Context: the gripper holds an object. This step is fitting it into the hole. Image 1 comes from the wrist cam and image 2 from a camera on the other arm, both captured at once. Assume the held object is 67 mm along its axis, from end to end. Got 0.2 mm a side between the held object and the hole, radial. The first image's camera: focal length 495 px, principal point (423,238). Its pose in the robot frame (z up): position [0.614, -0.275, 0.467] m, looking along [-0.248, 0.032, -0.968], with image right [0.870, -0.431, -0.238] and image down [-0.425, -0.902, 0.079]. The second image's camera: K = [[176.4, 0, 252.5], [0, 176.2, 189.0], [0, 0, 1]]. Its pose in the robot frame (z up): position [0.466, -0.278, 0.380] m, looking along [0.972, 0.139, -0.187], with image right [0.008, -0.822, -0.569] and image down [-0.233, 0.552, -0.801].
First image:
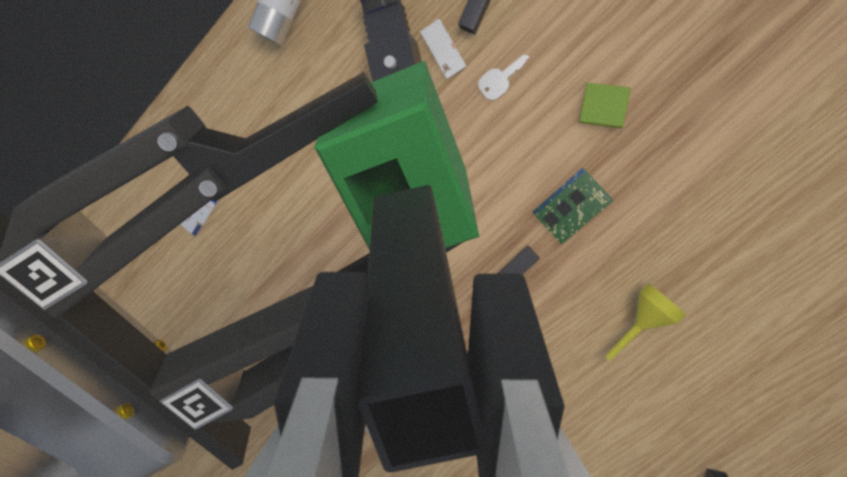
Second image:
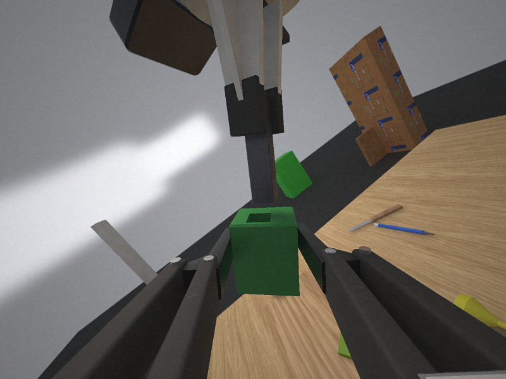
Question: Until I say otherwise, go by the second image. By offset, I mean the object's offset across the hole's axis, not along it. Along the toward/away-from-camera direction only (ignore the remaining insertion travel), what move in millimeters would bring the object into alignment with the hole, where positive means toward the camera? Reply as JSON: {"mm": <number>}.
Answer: {"mm": 5}

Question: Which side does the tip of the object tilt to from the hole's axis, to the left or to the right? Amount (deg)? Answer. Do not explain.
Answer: Right, 1.3 deg

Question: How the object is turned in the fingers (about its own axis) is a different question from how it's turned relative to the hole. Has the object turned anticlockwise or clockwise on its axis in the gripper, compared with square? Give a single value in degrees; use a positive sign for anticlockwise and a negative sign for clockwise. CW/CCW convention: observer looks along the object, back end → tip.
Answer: 13.1

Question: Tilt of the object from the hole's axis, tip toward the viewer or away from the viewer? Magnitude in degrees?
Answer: Toward, 4.3 deg

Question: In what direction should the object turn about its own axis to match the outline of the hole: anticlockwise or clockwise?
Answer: Anticlockwise

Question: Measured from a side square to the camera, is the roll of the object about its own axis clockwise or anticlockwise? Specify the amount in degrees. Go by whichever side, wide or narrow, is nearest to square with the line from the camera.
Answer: Clockwise, 15.3 deg
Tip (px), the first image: (408,217)
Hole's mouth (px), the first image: (381,192)
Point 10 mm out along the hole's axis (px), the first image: (379,210)
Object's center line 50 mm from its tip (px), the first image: (418,346)
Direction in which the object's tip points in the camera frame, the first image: [-0.06, -0.46, 0.88]
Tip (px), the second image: (265,200)
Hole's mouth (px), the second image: (259,217)
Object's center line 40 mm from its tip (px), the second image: (259,139)
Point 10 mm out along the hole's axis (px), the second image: (257,203)
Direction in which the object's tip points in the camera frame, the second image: [0.11, 0.98, 0.16]
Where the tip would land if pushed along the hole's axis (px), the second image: (266,213)
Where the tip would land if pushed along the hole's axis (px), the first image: (409,199)
